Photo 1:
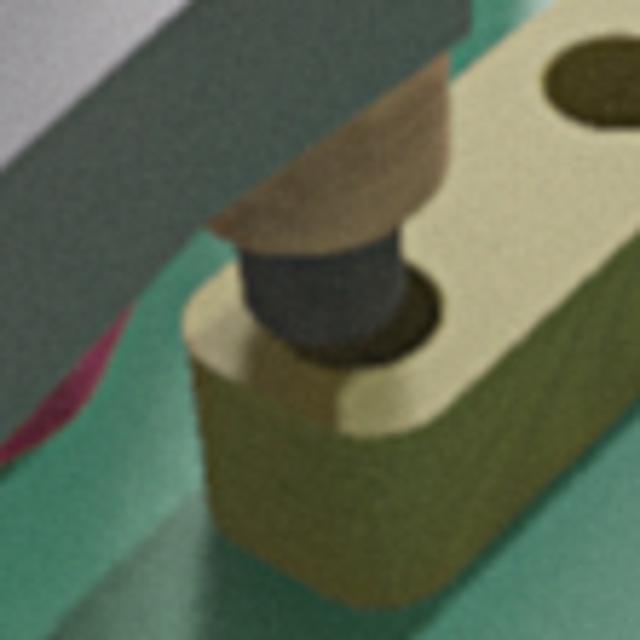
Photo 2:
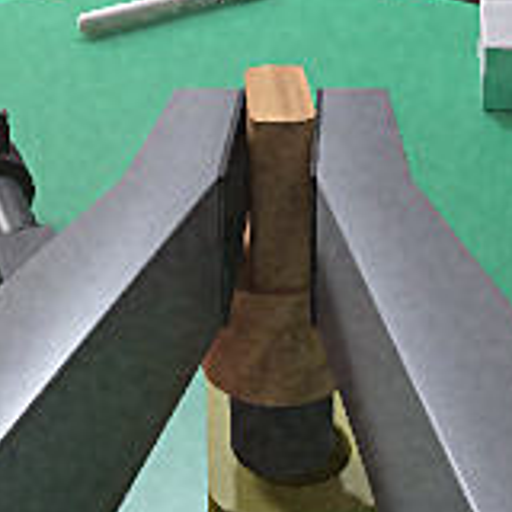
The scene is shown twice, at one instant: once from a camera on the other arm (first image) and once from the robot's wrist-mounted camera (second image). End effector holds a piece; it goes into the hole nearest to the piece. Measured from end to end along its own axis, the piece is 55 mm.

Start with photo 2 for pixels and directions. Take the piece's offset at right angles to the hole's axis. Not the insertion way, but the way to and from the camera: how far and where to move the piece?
2 mm farther from the camera
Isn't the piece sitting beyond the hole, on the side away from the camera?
No
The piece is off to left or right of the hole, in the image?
Left
